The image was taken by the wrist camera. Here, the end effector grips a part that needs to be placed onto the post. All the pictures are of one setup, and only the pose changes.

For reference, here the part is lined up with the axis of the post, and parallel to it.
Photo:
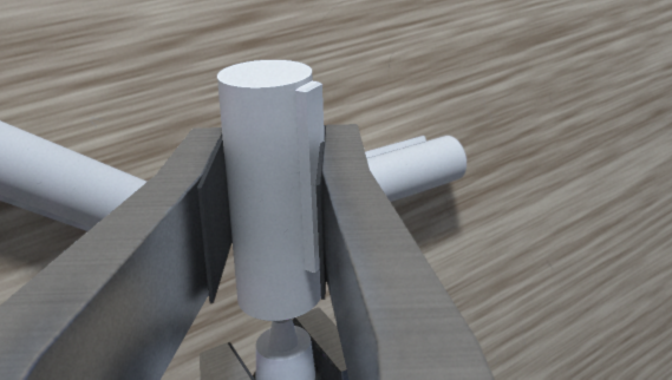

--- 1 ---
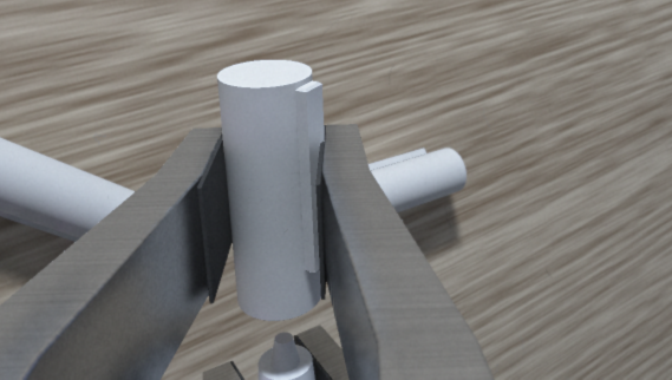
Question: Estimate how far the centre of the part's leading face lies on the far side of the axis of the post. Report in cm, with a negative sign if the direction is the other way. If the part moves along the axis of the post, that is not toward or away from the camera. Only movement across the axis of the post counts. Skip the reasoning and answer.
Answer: -0.03

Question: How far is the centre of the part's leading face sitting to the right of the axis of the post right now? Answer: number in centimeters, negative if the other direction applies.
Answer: -0.01

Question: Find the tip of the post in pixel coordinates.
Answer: [283, 337]

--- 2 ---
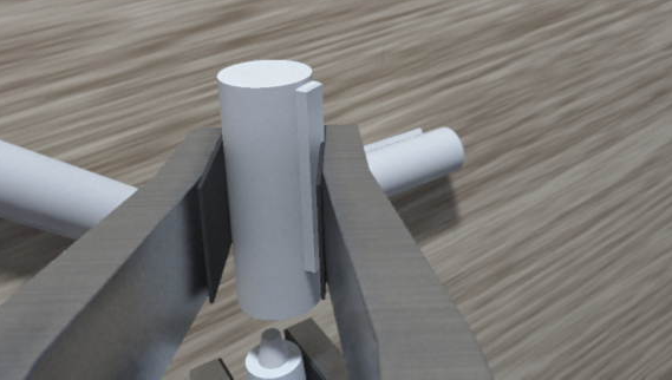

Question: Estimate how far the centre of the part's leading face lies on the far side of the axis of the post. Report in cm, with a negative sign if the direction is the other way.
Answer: 0.35

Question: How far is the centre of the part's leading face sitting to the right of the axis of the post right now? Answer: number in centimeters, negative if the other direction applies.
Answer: 0.30

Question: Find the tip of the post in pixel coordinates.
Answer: [270, 334]

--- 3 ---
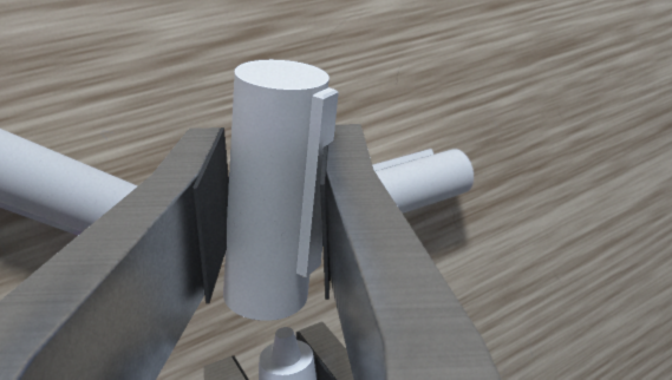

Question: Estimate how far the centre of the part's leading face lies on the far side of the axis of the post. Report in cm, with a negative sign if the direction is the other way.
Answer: -0.02

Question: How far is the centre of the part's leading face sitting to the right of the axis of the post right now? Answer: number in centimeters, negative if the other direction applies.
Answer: -0.36

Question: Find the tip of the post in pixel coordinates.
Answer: [284, 332]

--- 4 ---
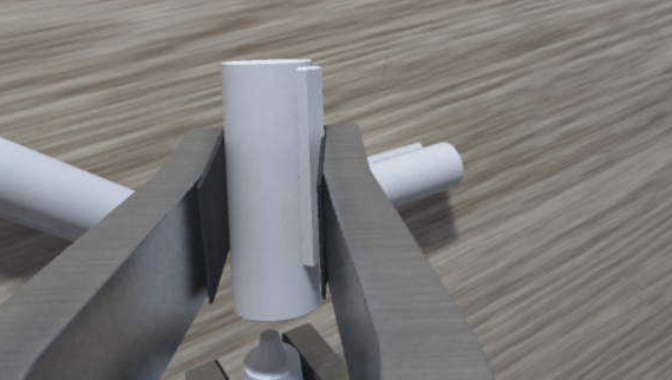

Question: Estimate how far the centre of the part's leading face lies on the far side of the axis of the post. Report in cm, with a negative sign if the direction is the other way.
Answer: -0.13

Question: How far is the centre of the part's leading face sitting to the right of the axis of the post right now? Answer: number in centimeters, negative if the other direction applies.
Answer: 0.21

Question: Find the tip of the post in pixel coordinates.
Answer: [269, 335]
